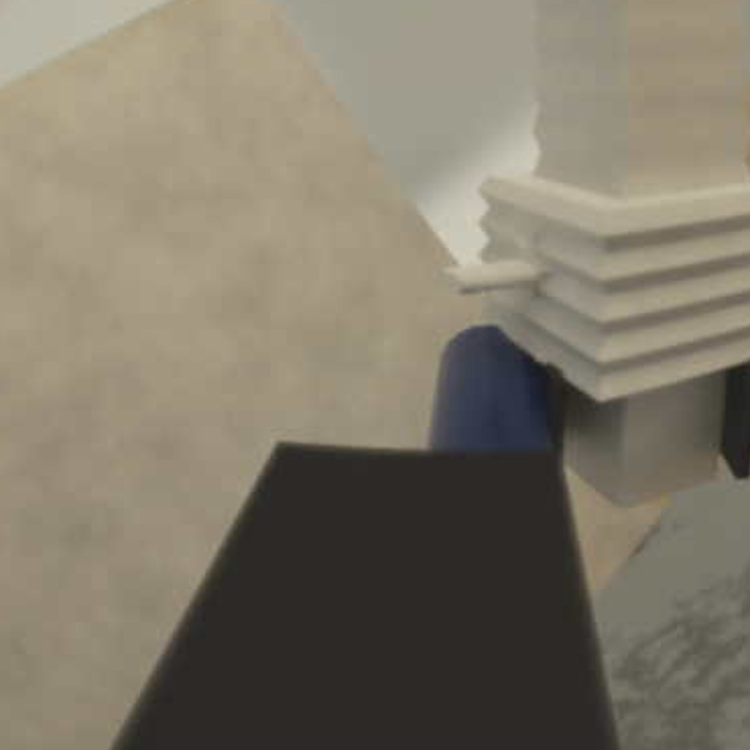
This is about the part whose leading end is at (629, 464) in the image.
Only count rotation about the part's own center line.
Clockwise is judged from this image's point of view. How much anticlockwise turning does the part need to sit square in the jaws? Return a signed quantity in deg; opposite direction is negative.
-23
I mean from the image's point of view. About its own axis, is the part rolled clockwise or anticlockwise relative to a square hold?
anticlockwise
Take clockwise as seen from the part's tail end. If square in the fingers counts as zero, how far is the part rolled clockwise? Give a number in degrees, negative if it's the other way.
-23
